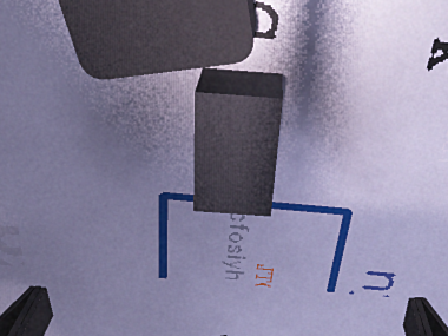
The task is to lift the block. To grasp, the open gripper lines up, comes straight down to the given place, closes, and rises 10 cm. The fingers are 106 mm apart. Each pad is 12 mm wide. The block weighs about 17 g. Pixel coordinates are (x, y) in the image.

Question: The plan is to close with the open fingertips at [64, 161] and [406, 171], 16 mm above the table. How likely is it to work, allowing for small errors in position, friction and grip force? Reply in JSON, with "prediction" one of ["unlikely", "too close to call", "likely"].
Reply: {"prediction": "too close to call"}
